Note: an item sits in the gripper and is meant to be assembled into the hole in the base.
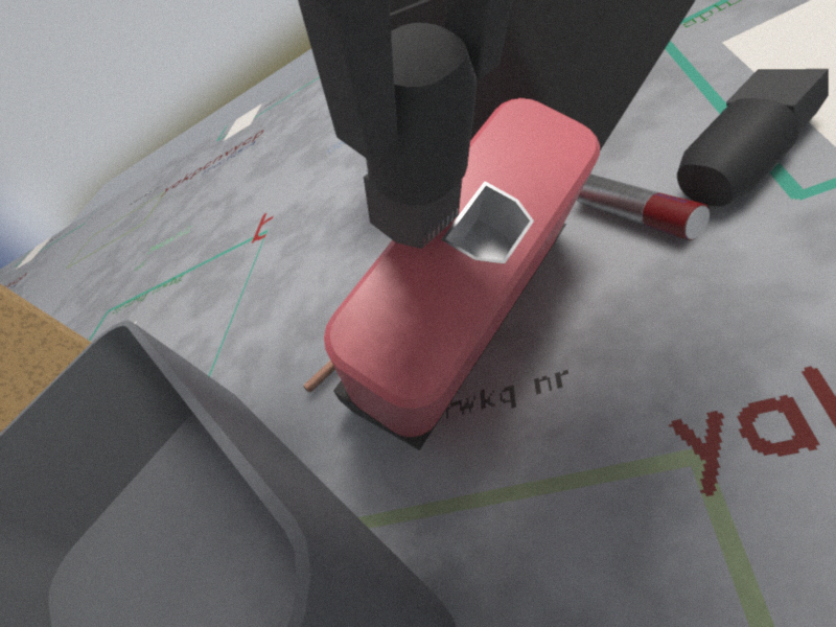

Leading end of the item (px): [418, 216]
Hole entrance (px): [491, 225]
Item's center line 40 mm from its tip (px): [417, 68]
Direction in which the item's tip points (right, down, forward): [0.00, 0.47, 0.88]
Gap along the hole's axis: 2 mm
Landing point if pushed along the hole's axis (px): [418, 222]
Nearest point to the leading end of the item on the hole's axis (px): [492, 220]
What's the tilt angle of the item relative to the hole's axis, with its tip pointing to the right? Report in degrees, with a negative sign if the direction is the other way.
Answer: 2
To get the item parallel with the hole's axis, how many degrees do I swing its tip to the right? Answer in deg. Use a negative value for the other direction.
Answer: -2
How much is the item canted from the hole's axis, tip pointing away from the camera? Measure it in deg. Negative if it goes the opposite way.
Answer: -6
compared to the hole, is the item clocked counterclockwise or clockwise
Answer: clockwise
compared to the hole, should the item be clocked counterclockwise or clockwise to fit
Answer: counterclockwise
